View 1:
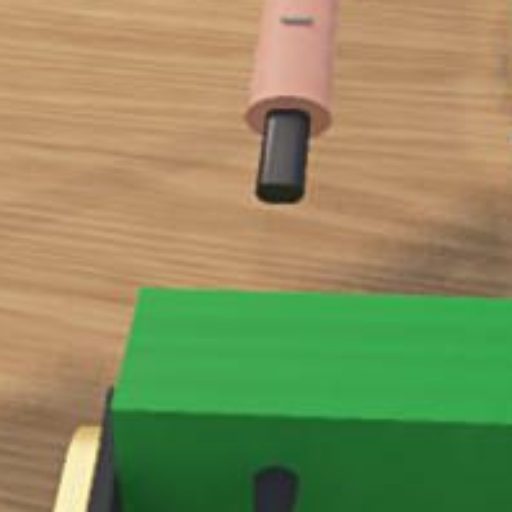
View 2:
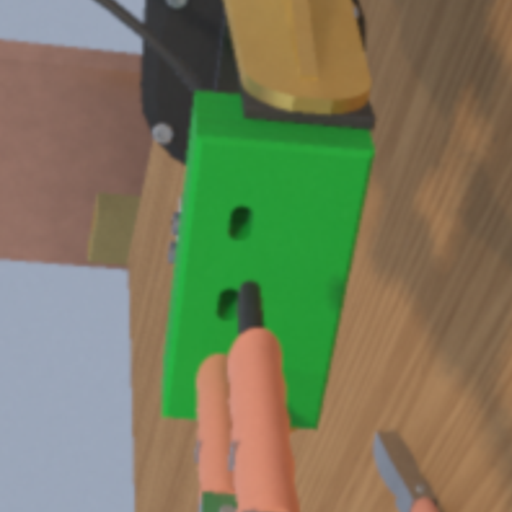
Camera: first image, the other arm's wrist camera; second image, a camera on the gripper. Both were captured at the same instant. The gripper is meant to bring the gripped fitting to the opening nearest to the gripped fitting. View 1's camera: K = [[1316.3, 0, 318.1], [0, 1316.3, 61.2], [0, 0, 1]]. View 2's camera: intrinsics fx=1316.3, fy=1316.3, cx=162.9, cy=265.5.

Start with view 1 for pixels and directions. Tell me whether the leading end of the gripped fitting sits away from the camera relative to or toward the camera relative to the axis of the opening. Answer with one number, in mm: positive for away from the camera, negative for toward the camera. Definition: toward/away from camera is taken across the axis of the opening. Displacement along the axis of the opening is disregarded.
0
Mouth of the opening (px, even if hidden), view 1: [288, 349]
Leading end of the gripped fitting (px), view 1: [279, 194]
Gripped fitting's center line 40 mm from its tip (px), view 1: [298, 25]
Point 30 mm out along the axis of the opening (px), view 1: [305, 174]
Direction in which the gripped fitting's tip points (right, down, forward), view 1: [-0.05, 0.53, -0.85]
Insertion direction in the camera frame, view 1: [-0.05, 0.54, -0.84]
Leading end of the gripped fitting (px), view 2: [248, 296]
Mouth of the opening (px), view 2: [240, 223]
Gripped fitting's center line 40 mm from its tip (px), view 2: [265, 482]
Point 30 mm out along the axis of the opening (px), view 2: [249, 330]
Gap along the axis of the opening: 26 mm
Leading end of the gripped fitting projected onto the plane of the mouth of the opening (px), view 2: [241, 208]
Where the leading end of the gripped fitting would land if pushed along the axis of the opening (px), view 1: [261, 346]
